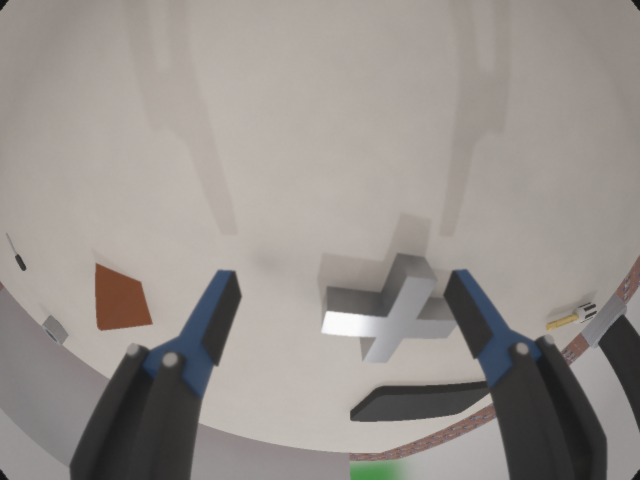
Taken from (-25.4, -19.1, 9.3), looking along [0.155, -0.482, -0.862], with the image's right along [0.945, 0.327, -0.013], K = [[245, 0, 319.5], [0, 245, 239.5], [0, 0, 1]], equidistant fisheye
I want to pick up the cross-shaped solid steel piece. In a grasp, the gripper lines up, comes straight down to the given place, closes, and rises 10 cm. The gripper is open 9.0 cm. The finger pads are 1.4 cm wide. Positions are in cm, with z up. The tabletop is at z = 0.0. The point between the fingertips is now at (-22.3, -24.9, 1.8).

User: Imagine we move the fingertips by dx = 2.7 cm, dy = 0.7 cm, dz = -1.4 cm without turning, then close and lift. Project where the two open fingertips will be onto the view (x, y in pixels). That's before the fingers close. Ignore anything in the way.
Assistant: (306, 269) and (479, 266)

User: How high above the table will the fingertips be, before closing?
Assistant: 0.4 cm

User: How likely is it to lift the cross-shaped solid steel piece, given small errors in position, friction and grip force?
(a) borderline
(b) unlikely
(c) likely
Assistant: c
